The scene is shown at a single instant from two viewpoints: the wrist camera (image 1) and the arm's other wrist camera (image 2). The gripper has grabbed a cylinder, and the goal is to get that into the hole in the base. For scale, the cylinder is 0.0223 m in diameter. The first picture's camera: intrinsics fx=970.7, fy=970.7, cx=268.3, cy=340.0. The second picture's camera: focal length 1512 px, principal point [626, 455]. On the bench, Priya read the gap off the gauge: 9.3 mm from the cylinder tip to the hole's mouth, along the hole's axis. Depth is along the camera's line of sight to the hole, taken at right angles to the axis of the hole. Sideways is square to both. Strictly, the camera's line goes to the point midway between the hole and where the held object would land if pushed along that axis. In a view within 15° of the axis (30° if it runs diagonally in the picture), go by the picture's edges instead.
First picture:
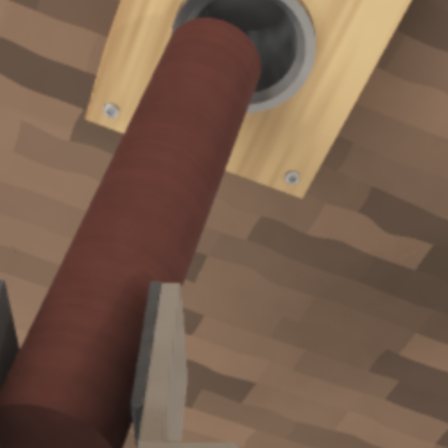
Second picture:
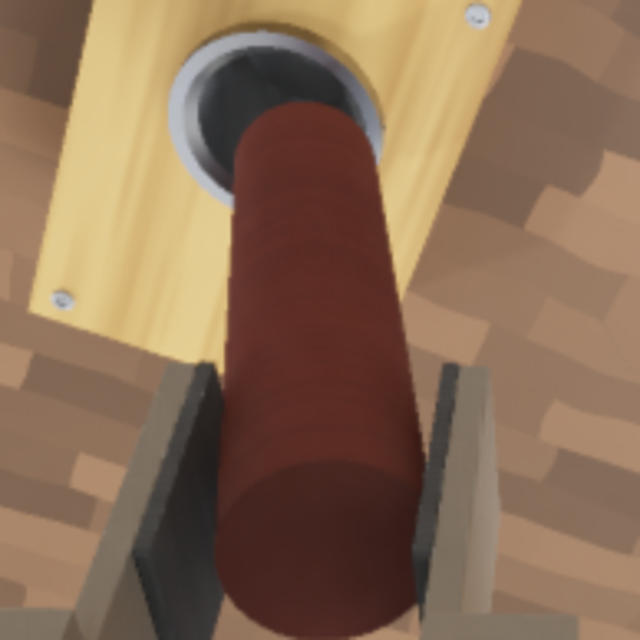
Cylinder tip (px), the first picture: [213, 60]
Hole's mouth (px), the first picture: [243, 48]
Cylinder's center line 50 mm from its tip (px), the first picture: [151, 208]
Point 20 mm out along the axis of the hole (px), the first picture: [240, 90]
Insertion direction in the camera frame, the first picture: [0.01, -0.69, 0.73]
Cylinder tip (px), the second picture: [306, 169]
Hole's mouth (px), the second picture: [275, 132]
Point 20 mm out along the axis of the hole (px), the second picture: [251, 194]
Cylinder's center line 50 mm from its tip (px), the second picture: [314, 306]
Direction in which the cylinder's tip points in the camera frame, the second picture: [-0.20, -0.52, 0.83]
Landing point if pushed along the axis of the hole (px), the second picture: [316, 141]
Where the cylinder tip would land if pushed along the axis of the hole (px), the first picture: [215, 42]
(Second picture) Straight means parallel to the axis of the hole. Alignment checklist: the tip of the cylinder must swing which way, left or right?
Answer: right
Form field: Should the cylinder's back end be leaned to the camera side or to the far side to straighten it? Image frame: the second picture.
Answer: The back end should be leaned 12° to the far side.
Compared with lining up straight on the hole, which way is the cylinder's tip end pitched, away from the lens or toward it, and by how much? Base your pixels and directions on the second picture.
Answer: Away from the lens, 12°
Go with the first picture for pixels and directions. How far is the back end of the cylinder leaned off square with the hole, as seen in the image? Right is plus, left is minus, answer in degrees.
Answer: -11°
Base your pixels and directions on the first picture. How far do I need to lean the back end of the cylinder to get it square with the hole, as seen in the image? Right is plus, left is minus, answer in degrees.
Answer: 11°
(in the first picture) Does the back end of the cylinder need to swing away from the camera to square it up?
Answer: No
